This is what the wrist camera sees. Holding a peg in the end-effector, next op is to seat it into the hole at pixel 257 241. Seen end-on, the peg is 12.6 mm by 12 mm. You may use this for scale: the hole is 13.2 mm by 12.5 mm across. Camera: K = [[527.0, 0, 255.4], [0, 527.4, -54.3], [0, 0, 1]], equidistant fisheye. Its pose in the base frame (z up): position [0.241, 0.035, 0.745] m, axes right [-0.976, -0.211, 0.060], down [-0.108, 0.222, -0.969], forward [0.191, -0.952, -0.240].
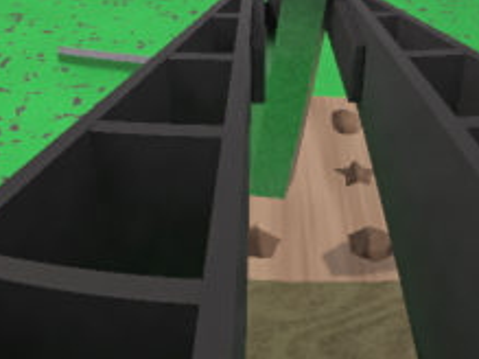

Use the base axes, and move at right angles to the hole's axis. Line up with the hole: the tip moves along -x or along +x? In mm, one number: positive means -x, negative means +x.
-2.6
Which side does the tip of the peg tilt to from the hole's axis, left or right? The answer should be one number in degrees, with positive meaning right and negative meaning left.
-4.4
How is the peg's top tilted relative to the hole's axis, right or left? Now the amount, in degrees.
4.4 degrees right
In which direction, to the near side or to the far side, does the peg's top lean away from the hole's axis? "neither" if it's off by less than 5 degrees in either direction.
neither
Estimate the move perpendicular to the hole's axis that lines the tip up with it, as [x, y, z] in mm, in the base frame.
[2.6, -11.8, 0.0]
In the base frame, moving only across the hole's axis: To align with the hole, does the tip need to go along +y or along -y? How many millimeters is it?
11.8 mm -y
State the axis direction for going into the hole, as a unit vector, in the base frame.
[0.00, 0.00, -1.00]
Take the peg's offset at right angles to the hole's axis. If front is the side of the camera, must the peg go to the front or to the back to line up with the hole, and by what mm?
To the back, 12.0 mm.
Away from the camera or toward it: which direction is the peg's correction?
Away from the camera.
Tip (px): (266, 182)
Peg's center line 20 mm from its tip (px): (280, 108)
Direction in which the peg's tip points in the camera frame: [-0.14, 0.96, 0.25]
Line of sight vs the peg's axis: 50.6 degrees
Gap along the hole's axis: 32.1 mm
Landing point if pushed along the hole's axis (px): (257, 273)
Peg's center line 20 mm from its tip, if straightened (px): (272, 107)
